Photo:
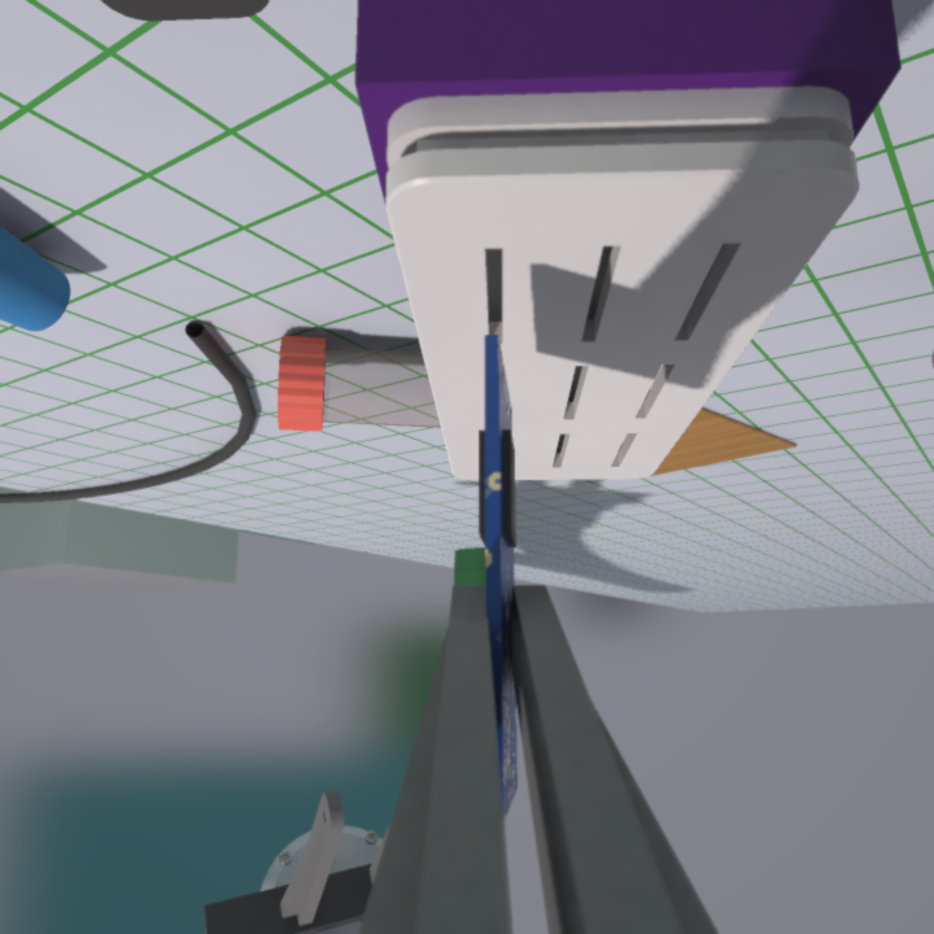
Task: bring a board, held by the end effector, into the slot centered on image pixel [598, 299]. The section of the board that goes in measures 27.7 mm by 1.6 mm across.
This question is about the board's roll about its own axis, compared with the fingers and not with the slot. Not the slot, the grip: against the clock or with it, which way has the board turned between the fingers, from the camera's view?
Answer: against
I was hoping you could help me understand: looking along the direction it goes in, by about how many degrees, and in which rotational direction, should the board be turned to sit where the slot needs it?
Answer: 4° clockwise
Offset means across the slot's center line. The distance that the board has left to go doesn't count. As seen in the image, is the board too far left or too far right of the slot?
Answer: Too far left
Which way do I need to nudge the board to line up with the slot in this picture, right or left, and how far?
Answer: Right, 12.7 mm
